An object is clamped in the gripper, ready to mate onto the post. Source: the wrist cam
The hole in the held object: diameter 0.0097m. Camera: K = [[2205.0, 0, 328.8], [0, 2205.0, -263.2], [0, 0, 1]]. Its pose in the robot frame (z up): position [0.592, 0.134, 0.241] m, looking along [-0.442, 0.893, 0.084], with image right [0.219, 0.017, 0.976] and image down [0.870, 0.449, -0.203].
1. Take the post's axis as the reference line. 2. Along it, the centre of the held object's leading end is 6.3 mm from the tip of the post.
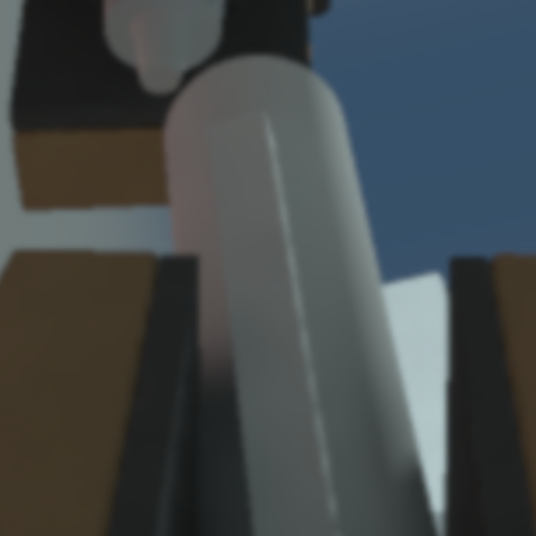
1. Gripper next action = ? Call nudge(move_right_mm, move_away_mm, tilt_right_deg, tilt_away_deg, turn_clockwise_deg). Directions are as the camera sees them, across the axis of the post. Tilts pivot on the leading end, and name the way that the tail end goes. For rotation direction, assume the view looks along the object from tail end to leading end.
nudge(-6.6, 0.9, -4, 14, 0)
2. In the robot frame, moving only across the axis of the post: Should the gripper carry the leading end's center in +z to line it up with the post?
no
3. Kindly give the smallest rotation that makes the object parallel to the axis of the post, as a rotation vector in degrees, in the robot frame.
[5, 5, 13]
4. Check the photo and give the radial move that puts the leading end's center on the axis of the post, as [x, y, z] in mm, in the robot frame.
[-1.0, 0.3, -6.6]
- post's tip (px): (160, 78)
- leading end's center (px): (254, 133)
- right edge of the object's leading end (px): (343, 131)
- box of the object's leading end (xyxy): [165, 54, 342, 210]
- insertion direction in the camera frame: [-0.03, -0.56, 0.83]
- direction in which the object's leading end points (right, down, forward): [-0.11, -0.35, 0.93]
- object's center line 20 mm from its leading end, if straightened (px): (255, 367)
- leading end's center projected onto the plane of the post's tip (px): (254, 70)
